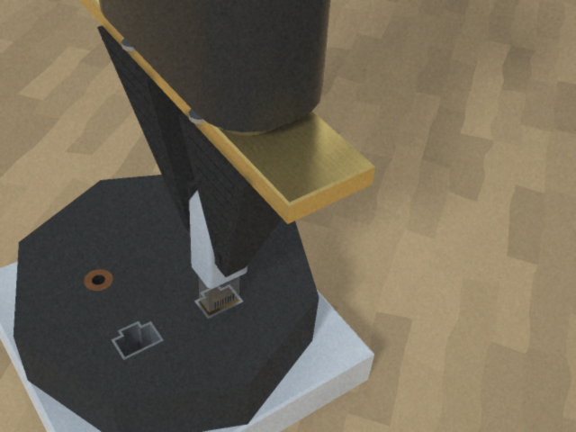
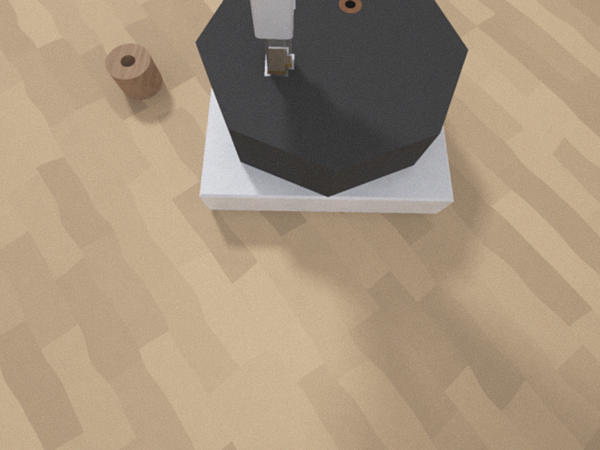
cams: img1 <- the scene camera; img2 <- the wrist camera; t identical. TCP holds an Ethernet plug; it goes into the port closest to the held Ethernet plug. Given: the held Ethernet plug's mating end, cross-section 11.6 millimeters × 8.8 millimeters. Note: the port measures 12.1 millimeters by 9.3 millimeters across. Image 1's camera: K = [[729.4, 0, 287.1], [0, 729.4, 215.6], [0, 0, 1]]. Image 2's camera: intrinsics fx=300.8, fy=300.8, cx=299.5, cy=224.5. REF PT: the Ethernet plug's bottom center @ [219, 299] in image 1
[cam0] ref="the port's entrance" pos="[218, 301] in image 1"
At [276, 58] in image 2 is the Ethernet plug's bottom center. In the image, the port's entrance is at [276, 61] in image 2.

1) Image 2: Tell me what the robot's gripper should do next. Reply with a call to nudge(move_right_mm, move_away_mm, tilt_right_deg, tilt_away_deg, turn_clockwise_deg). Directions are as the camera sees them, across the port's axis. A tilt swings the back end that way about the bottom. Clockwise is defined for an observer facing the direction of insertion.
nudge(0.0, 0.0, 0, 0, 0)
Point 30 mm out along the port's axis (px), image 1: [219, 240]
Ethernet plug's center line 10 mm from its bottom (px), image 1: [219, 279]
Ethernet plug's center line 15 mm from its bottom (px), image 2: [274, 23]
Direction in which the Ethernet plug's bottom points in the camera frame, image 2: [-0.03, 0.27, 0.96]
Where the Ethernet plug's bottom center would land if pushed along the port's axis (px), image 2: [276, 61]
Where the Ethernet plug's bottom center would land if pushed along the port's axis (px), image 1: [219, 301]
